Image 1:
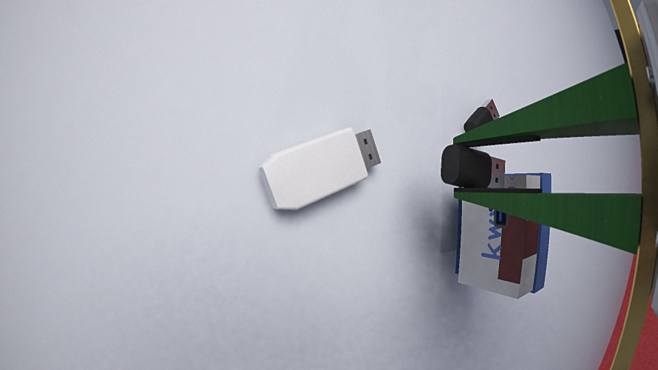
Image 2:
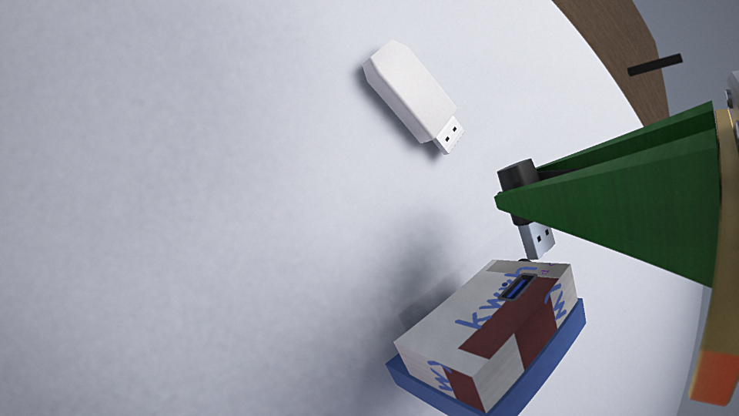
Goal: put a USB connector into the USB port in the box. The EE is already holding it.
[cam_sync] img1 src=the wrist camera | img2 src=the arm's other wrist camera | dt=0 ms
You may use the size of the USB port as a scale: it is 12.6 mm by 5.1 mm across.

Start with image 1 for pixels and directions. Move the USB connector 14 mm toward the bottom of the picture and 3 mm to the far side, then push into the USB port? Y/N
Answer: No. Tilt the USB connector's rear end 6 degrees toward the bottom of the picture and 5 degrees to the near side, pivoting on its tip. Then make that move, and guide it straight in.
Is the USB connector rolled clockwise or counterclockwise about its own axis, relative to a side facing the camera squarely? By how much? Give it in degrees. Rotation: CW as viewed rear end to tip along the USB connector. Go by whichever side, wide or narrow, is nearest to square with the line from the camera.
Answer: Counterclockwise, 11 degrees
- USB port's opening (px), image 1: [501, 209]
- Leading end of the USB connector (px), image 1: [500, 175]
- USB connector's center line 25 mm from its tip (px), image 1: [459, 166]
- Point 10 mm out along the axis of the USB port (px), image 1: [488, 211]
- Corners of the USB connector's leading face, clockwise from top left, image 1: [497, 160], [505, 160], [504, 190], [495, 190]
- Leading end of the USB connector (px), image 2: [542, 252]
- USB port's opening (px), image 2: [518, 286]
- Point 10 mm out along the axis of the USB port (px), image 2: [509, 259]
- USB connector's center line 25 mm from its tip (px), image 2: [519, 179]
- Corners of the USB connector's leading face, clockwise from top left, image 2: [527, 260], [545, 245], [556, 244], [538, 259]
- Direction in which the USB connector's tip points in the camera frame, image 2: [0.36, 0.93, 0.03]
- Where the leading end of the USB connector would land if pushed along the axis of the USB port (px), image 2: [544, 262]
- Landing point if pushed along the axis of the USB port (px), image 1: [505, 175]
